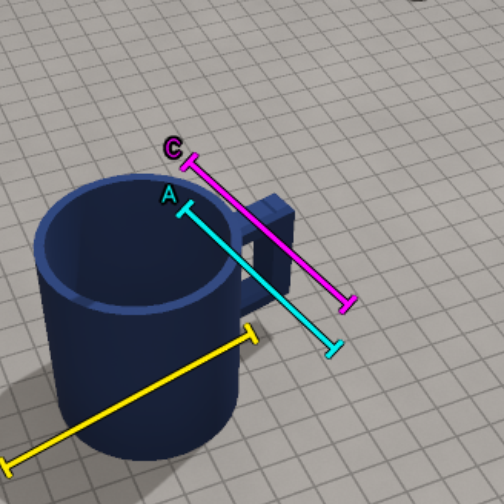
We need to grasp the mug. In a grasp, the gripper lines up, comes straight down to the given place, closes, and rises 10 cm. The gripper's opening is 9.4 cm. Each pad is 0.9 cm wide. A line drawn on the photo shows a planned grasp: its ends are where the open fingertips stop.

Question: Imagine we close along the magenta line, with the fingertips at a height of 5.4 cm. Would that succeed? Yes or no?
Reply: Yes
